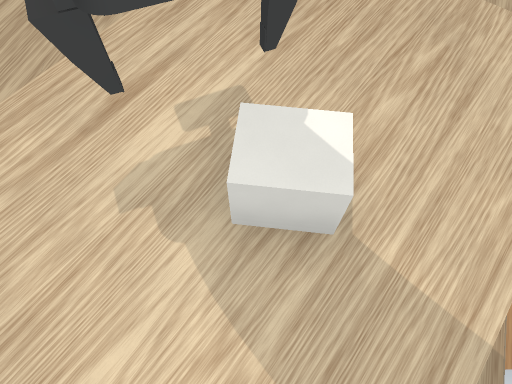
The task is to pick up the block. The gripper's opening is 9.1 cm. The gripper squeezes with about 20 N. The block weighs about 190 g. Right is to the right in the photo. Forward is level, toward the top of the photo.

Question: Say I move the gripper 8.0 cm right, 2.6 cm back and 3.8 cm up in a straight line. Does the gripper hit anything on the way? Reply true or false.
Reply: false
